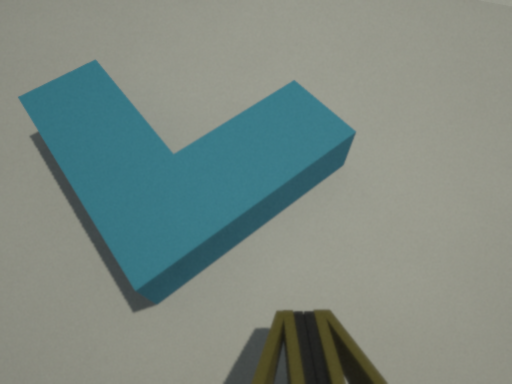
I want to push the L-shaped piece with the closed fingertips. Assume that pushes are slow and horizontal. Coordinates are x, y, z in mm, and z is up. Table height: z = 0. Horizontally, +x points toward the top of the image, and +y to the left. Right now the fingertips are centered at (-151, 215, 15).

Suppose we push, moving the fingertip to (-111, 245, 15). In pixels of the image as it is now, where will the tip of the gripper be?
(199, 185)

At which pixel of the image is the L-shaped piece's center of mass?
(176, 165)

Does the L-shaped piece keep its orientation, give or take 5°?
Yes.
